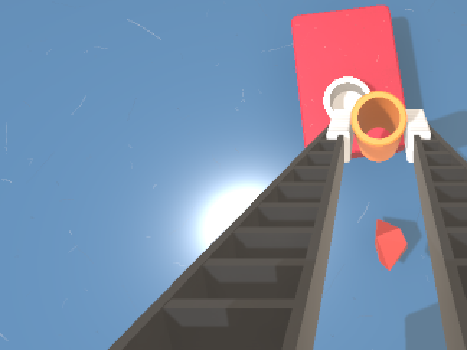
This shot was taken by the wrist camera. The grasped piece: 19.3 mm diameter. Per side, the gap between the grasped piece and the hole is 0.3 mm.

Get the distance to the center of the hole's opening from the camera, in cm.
21.0 cm

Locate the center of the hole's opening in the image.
[347, 99]

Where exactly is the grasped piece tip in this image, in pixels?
[378, 142]

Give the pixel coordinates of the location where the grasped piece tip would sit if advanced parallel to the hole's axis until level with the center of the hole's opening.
[377, 145]

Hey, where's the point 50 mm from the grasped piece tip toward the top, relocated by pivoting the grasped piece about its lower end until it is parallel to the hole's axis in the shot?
[381, 122]

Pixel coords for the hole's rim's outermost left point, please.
[329, 99]

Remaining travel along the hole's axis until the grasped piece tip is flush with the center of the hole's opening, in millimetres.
Can't tell exactly from nearly end-on: roughly 9 to 31 mm. A side view would settle it.

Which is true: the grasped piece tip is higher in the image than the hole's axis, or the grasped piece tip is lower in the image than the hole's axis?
Lower

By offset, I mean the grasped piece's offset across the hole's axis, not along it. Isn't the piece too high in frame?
No

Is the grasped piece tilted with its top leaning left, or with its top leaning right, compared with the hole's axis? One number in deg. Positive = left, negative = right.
1
